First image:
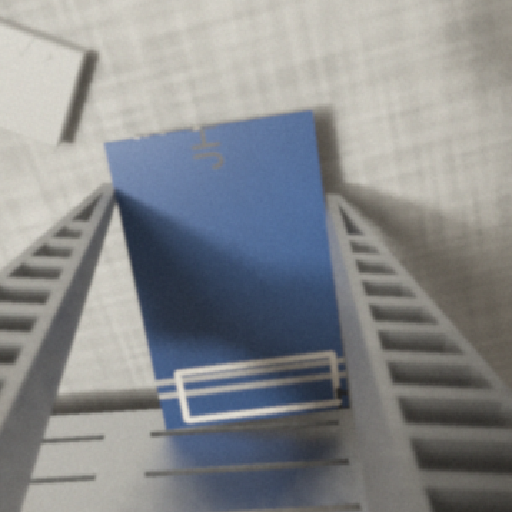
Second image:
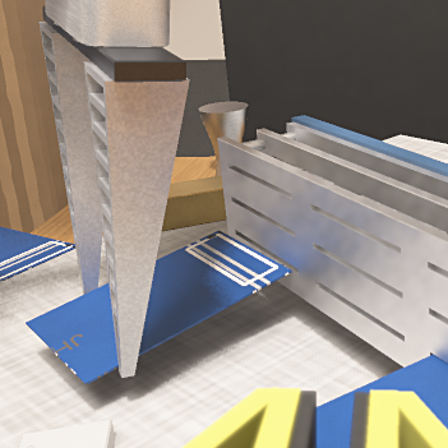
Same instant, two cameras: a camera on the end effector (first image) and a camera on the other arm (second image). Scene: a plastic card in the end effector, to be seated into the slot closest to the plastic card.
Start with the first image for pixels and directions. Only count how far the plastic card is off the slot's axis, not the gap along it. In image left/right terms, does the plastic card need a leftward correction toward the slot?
Yes
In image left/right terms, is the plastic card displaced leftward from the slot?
No
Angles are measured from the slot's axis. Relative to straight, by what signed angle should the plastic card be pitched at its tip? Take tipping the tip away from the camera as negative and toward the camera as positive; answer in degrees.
-8°
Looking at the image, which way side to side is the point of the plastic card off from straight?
Right
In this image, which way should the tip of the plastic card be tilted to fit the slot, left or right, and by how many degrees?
Left, 6 degrees
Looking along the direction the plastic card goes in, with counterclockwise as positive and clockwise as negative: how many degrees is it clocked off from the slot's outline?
-3°
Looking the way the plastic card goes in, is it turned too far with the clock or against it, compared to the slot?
With it
